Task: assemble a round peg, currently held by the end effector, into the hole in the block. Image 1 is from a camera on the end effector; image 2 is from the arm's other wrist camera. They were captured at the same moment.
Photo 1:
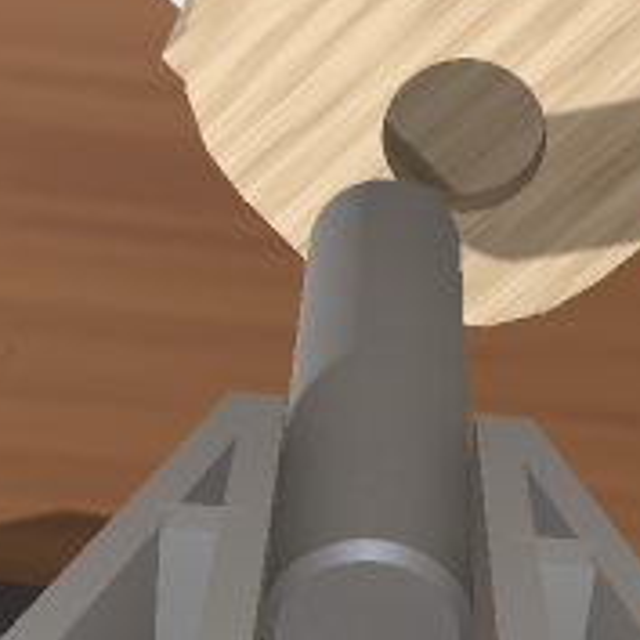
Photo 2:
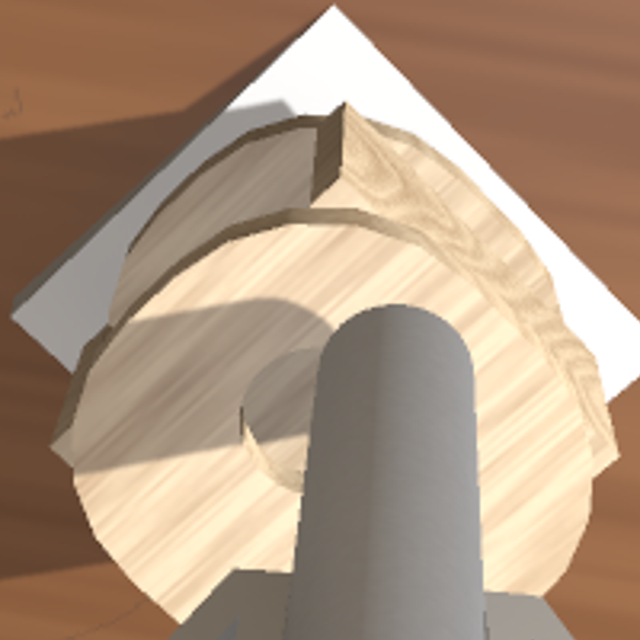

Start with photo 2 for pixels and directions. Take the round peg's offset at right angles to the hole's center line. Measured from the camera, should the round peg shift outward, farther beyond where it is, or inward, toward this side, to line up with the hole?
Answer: Outward

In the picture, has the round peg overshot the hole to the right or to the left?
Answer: It has overshot to the right.

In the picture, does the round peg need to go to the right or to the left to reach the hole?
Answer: It needs to go to the left.

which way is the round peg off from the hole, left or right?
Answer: right
